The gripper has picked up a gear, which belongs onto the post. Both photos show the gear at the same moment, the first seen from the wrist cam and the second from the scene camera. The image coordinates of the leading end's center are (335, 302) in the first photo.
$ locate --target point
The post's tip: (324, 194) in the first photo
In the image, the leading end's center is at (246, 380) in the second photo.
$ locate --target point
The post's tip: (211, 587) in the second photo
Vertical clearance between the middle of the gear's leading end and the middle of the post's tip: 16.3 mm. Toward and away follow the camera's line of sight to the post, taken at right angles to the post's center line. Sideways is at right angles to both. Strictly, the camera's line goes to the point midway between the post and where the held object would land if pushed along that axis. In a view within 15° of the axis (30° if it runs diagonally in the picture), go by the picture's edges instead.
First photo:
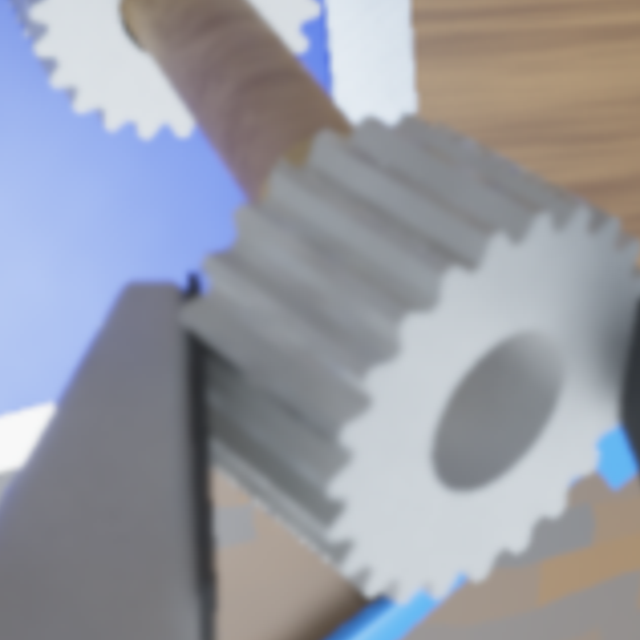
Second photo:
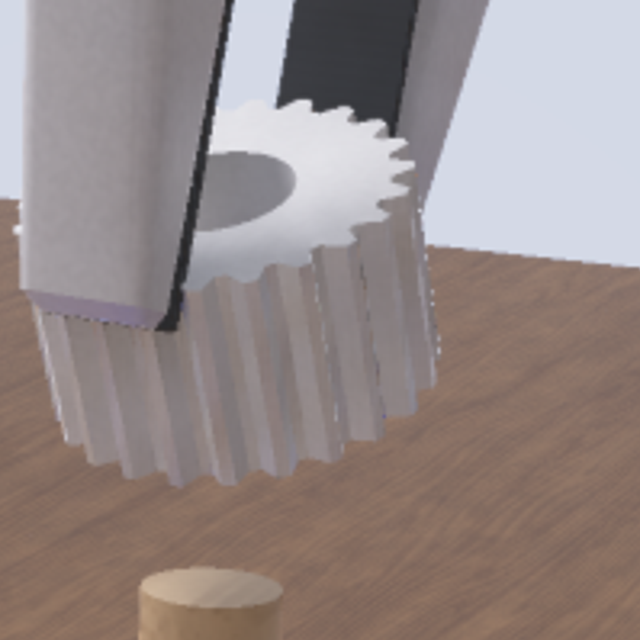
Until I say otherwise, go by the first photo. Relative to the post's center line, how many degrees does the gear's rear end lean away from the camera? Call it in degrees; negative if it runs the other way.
13
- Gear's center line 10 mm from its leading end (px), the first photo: (427, 363)
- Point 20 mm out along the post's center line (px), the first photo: (416, 315)
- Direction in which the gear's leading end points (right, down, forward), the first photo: [-0.59, -0.43, 0.68]
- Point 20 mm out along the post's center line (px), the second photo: (221, 345)
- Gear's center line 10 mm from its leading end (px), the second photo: (227, 272)
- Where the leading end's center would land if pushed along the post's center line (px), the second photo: (238, 573)
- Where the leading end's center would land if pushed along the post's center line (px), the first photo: (267, 203)

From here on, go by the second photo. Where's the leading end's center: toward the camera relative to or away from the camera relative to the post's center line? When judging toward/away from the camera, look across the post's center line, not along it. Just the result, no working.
Away
